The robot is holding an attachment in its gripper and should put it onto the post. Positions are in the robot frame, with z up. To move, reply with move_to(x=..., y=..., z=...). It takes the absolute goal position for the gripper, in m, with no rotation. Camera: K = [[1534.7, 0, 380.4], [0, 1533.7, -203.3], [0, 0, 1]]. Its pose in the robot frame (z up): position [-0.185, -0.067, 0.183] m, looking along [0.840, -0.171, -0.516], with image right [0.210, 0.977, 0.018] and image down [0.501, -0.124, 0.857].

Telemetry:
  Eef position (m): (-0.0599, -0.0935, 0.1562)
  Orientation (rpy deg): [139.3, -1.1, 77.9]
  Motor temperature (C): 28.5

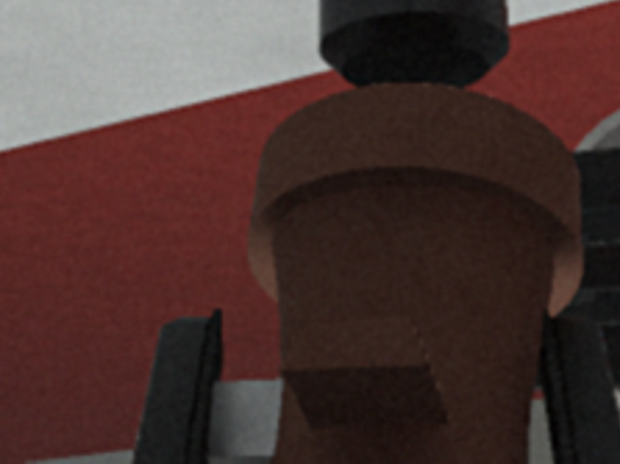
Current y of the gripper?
-0.0935 m
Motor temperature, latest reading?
28.5 C
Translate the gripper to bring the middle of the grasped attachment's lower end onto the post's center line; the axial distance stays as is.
move_to(x=-0.0599, y=-0.0935, z=0.1562)
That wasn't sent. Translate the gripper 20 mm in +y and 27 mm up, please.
move_to(x=-0.0599, y=-0.0735, z=0.1832)
